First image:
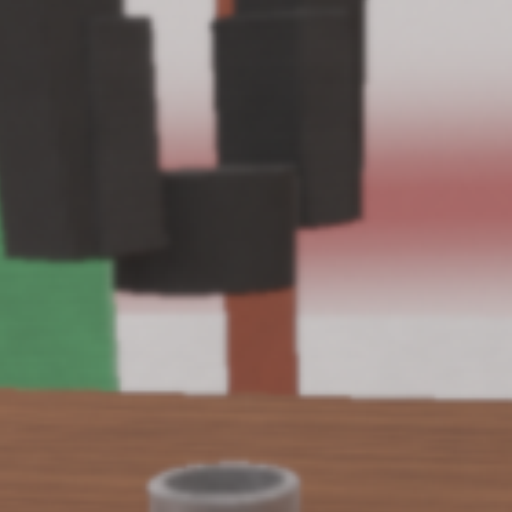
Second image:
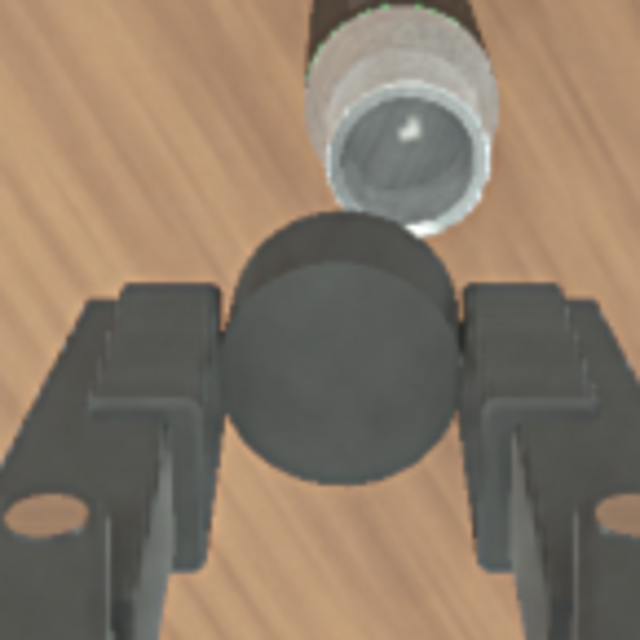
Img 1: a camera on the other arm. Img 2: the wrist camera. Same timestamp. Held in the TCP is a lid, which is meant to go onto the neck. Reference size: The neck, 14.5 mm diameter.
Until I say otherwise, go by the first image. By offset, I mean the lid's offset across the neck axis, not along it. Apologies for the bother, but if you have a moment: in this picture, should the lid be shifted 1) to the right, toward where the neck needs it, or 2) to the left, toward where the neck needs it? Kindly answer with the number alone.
1

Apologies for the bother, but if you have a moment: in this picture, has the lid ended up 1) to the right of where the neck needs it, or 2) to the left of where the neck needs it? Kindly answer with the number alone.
2

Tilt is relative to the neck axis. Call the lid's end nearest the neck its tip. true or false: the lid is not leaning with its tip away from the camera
true

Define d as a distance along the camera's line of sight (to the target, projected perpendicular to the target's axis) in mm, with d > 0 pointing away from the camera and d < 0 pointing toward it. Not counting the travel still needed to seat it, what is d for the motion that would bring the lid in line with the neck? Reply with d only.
-9.3

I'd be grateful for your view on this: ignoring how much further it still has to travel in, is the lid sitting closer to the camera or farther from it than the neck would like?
farther
